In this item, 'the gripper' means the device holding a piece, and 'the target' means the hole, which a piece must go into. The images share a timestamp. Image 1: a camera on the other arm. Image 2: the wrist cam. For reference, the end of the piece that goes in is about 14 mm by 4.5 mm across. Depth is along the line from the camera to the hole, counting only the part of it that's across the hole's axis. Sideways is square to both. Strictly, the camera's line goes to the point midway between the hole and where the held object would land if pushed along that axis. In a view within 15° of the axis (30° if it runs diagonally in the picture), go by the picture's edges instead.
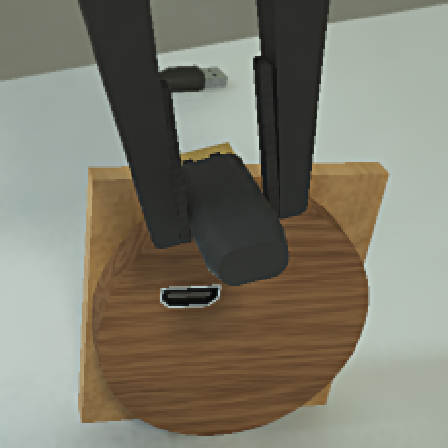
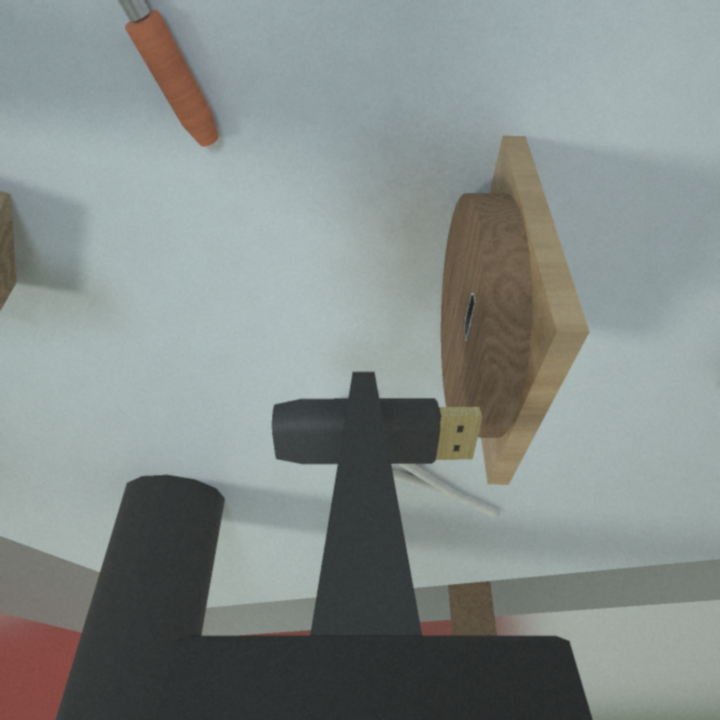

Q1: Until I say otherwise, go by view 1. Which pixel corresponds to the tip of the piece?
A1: (197, 158)
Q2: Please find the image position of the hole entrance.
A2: (189, 296)
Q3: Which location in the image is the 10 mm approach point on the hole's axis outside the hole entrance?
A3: (199, 320)
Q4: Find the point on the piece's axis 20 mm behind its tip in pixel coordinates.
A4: (220, 201)
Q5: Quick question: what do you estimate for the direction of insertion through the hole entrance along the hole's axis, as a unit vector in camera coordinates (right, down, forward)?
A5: [-0.21, -0.69, 0.70]
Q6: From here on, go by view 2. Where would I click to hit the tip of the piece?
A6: (476, 431)
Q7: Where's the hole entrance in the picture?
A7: (469, 314)
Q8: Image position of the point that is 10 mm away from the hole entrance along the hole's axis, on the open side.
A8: (432, 314)
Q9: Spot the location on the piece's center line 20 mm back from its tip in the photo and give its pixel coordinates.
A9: (386, 431)
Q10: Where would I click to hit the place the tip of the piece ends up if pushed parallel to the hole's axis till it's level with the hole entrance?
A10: (490, 431)
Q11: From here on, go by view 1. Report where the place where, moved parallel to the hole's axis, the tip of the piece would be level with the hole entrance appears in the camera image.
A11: (194, 151)
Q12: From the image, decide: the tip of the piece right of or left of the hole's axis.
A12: right
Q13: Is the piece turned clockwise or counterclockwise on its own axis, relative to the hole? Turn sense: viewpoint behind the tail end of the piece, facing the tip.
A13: counterclockwise
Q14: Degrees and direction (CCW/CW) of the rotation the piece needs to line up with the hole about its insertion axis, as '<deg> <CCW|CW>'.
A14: 13 CW
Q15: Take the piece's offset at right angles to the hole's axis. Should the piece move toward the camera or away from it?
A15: away
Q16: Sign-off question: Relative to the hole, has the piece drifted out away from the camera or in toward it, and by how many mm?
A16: In toward the camera, 34.9 mm
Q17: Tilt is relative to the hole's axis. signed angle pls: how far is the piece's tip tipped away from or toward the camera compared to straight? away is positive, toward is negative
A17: +2°
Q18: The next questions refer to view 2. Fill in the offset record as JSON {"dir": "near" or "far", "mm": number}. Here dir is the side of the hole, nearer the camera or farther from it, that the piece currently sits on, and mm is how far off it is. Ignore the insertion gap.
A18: {"dir": "near", "mm": 25.4}
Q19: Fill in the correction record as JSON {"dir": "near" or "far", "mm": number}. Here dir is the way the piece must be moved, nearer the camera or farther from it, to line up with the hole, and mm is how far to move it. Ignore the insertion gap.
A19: {"dir": "far", "mm": 25.4}
